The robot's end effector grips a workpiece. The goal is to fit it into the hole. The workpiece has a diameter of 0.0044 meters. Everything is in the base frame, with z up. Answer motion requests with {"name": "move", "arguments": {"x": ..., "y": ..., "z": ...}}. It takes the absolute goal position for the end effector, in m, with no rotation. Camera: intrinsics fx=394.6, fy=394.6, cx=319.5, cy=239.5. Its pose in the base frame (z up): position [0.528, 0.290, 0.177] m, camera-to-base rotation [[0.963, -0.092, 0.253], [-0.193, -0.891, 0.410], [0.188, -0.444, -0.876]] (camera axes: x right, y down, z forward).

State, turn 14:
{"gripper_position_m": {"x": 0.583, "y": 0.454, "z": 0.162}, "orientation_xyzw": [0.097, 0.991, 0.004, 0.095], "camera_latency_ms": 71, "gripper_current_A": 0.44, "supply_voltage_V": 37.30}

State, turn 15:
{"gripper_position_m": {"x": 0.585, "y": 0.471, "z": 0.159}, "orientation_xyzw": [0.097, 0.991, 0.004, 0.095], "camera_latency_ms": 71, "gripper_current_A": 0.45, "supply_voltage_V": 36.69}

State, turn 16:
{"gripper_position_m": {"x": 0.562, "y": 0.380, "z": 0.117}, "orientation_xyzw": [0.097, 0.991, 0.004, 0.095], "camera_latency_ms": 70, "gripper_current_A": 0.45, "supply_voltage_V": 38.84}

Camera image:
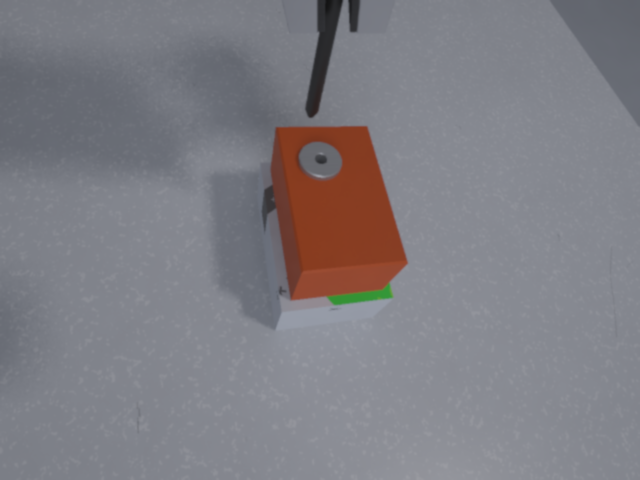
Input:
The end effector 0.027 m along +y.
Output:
{"name": "move", "arguments": {"x": 0.562, "y": 0.407, "z": 0.117}}
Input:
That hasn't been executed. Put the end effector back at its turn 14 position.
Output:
{"name": "move", "arguments": {"x": 0.583, "y": 0.454, "z": 0.162}}
